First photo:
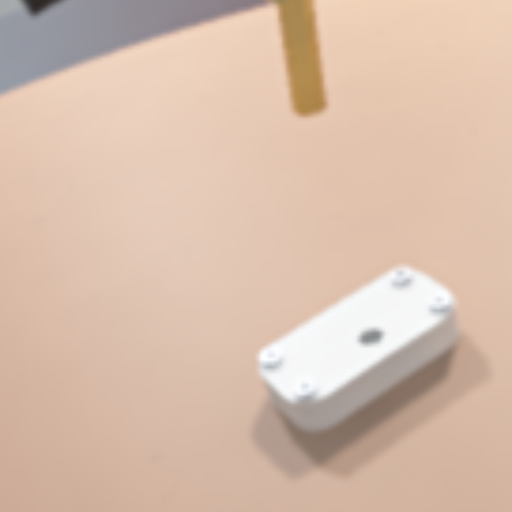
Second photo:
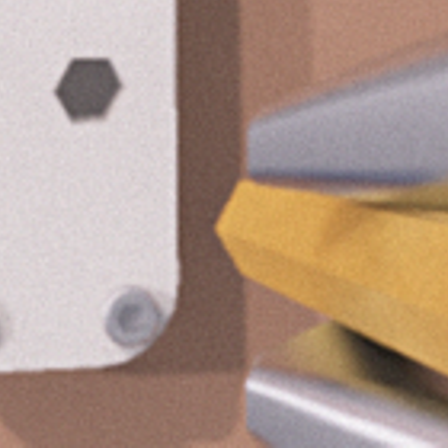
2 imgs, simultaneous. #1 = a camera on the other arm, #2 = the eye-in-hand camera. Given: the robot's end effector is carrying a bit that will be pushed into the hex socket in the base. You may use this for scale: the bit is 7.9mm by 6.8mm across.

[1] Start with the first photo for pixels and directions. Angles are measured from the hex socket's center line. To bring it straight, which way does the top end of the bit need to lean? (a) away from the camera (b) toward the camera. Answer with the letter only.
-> b
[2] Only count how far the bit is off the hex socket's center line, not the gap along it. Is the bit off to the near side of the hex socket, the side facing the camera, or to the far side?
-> near
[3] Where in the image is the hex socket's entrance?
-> (370, 336)
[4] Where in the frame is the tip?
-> (310, 111)
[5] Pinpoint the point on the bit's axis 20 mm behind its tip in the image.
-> (299, 30)
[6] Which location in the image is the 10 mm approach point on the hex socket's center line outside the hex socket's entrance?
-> (363, 310)
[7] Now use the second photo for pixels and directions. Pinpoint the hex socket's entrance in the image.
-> (90, 90)
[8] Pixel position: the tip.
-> (265, 226)
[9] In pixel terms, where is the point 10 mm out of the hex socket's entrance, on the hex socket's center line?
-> (98, 98)
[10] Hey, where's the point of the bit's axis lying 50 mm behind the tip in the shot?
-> (434, 281)
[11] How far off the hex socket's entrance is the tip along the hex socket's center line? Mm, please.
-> 77 mm
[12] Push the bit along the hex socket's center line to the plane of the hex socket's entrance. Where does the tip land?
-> (146, 119)
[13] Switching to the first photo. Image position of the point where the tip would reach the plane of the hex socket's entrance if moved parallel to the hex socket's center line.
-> (373, 353)
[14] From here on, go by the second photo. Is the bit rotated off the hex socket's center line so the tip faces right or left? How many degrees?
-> Right, 0.1 degrees
